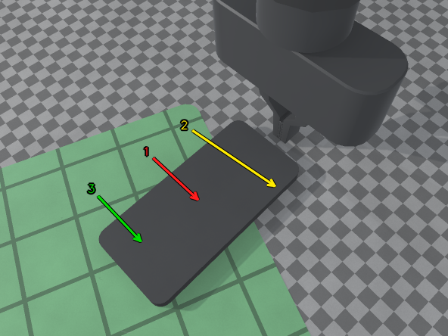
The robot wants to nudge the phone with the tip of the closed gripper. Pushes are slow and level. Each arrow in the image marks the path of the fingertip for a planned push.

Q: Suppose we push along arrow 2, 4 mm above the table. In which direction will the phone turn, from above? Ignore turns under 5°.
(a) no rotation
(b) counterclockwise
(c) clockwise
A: c
